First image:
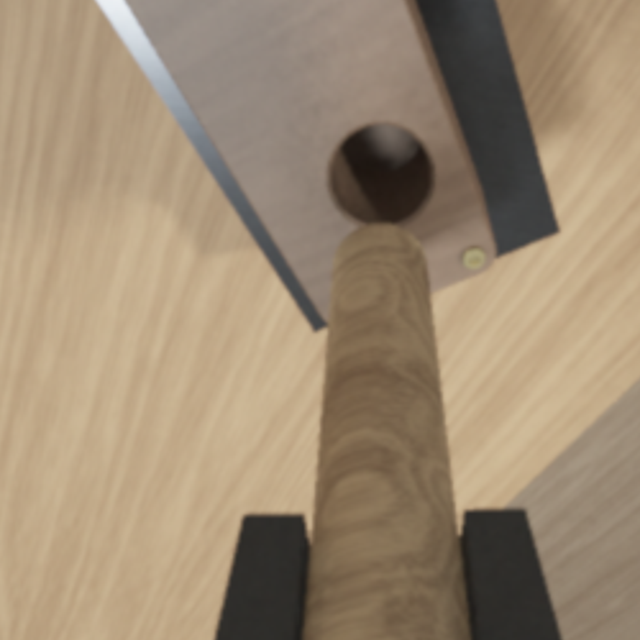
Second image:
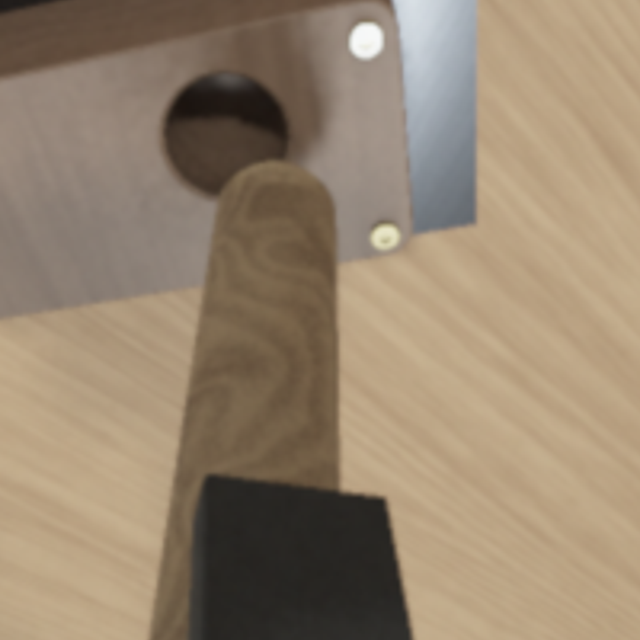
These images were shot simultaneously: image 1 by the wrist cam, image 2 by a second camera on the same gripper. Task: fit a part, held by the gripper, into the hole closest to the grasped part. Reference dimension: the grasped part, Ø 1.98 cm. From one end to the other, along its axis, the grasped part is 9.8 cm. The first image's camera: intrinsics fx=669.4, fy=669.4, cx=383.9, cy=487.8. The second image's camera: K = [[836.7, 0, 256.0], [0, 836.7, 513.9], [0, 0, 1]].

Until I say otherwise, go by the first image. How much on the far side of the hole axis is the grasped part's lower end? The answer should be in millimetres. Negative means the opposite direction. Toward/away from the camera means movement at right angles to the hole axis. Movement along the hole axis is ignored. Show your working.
The first image: tip at (380, 269), hole at (381, 179)
The second image: tip at (275, 220), hole at (226, 141)
Let g be the gap along the axis, d the offset away from the first image's camera, and s the offset to the right in the first image
s ≈ -0.7 mm
In the first image it looks 16.9 mm out along the axis: 0.41 g + 0.91 d = 16.9
In the second image it looks 9.1 mm across the axis (right is positive): 0.99 d + 0.1 s = 9.1
Solving: g = 20.7 mm, d = 9.3 mm
Answer: 9.3
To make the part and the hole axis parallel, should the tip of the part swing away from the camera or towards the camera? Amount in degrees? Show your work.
Tip at (380, 269)
50 mm back along its center line: (383, 430)
If it were straight, that would be at (383, 438)
The difference has a component of 8.4 px towards the camera
At about 4.56 px/mm, that's 8.4 / 4.56 = 1.8 mm
Its rear end leans asin(1.8 / 50) = 2° that way, so its tip points away from the camera
Answer: 2° towards
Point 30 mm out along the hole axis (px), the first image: (383, 251)
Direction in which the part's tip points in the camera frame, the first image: [-0.01, -0.73, 0.69]
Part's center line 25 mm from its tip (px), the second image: (269, 314)
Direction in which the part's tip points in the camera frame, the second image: [0.05, -0.77, 0.64]
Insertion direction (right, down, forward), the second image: [0.02, -0.77, 0.64]
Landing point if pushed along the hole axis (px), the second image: (276, 156)
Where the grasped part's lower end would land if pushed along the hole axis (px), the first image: (379, 220)
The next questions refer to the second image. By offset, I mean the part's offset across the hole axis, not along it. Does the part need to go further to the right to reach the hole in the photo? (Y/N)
N
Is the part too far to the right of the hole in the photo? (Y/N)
Y
